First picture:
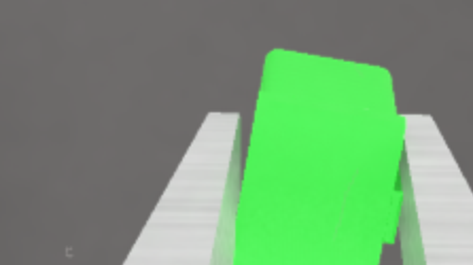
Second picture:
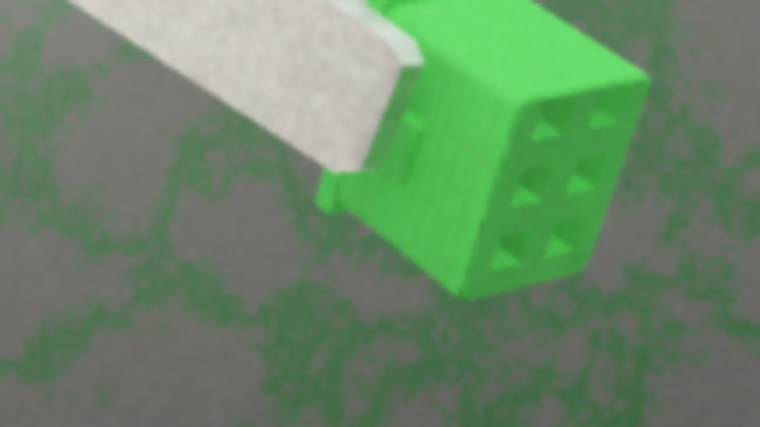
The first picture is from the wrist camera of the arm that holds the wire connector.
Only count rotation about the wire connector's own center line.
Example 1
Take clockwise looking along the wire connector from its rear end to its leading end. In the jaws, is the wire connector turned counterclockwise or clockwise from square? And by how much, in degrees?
clockwise, 10 deg
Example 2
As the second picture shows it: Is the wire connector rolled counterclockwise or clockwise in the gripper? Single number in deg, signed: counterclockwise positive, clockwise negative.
10
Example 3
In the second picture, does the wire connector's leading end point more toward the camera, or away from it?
toward
